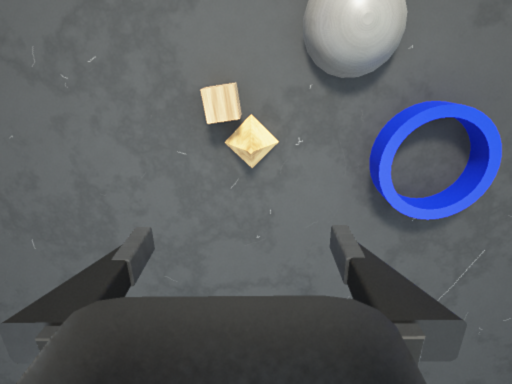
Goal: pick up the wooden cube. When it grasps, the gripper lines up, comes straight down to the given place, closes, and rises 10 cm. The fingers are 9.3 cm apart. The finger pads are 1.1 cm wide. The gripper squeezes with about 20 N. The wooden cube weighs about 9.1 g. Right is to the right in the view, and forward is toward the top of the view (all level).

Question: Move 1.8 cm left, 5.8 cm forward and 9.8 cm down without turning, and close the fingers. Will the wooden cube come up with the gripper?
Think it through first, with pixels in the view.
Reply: Open fingertips: [160, 104] and [285, 102]
Their height above the table: 2.1 cm
Way in: clear.
The fingers overlap it by 0.4 cm from their tips.
Width at the pads: 2.5 cm
Once gripped, the pads press on it about 5° from head-on.
Weight: about 9.1 g
Center of mass: [222, 102], 0.0 cm horizontally from the middle of where it's gripped
The pads can hold that.
Answer: Yes
